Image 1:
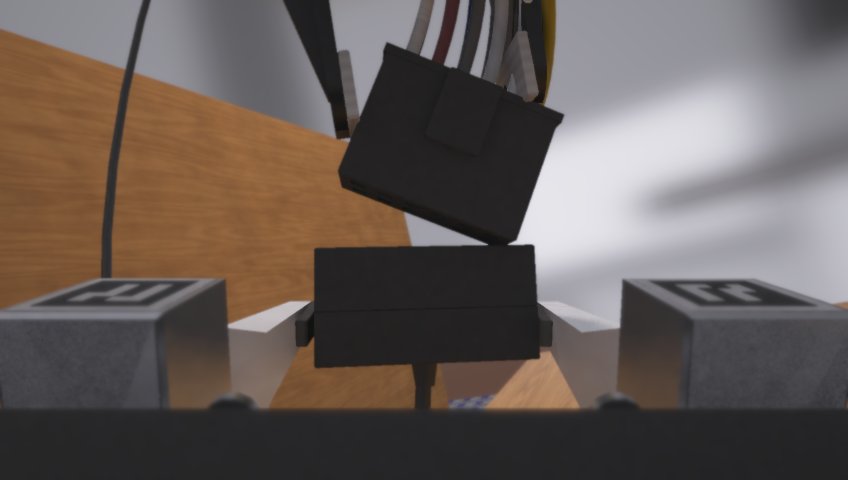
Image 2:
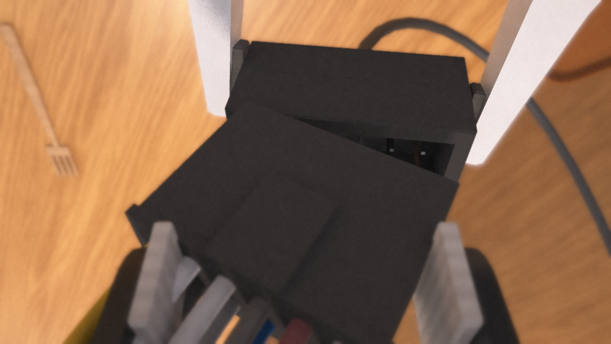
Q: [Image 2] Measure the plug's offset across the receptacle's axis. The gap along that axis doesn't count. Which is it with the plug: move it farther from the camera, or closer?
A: Move it farther from the camera, 6.5 mm.
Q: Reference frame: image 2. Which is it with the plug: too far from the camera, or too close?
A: Too close to the camera, 6.5 mm.
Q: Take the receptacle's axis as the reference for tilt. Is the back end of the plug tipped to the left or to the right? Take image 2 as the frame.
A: left
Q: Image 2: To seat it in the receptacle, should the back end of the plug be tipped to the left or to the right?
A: right
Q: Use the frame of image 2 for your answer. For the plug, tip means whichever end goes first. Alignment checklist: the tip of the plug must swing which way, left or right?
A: left
